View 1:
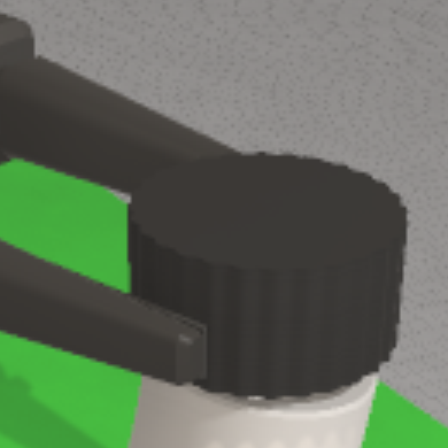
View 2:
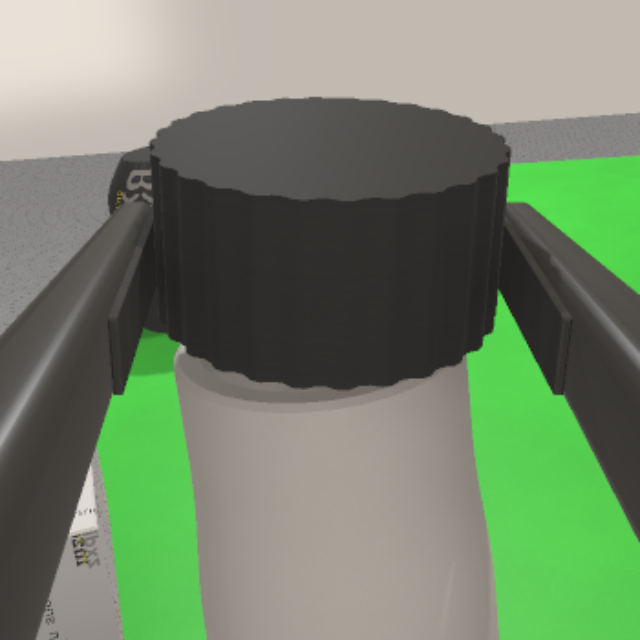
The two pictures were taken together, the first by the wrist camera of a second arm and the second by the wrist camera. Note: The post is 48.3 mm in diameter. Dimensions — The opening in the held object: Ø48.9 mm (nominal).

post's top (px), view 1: (264, 354)
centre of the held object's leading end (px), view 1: (263, 330)
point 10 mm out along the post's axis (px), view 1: (273, 311)
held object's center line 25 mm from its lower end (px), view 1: (267, 218)
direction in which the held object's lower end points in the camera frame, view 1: [-0.04, 0.84, 0.54]
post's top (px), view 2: (316, 335)
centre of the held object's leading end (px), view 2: (325, 298)
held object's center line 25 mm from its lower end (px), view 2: (328, 153)
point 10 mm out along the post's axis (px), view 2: (310, 278)
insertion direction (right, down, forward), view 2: [0.12, 0.96, 0.25]
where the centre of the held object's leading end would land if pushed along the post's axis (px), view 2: (329, 333)
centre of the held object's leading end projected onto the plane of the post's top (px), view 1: (257, 356)

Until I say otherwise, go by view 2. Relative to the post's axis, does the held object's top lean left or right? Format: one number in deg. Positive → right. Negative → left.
7

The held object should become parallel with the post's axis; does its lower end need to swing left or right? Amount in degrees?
right, 7°

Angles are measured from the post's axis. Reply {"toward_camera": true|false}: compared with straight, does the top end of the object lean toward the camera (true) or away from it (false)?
{"toward_camera": true}

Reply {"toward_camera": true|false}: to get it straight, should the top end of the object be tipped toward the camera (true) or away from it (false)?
{"toward_camera": false}

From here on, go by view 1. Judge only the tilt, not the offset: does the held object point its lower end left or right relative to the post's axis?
right
